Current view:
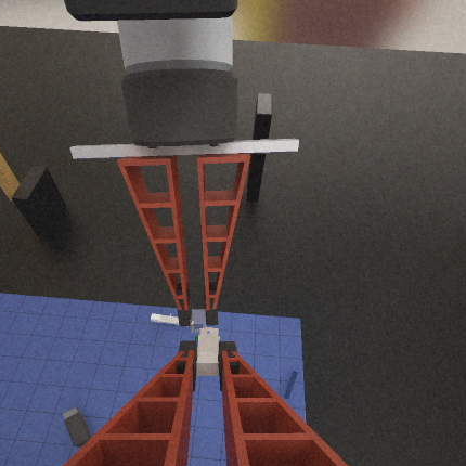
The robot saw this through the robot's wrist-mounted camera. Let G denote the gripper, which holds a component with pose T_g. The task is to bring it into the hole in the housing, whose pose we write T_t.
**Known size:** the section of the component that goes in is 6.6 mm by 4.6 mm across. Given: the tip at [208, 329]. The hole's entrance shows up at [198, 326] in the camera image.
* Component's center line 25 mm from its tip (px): [208, 339]
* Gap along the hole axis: 6 mm
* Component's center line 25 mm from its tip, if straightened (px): [208, 346]
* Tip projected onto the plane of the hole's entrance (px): [209, 326]
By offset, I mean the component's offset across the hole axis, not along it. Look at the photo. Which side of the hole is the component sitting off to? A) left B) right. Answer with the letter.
B
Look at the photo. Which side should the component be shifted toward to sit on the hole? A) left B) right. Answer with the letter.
A
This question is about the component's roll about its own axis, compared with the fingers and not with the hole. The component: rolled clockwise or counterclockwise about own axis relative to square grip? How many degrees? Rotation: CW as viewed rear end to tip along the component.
Can't tell exactly from this view: somewhere between 4° clockwise and 31° counterclockwise. A closer look or another angle would help.
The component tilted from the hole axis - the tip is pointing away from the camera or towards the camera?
Away
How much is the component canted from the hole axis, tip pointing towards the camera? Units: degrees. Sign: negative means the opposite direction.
-13
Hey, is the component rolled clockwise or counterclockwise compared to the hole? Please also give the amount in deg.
Hard to tell from this view: somewhere between 28° clockwise and 8° counterclockwise. A closer look or another angle would help.
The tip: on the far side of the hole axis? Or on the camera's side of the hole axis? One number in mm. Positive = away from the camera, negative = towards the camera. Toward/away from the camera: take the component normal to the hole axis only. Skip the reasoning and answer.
-1
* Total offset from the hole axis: 9 mm
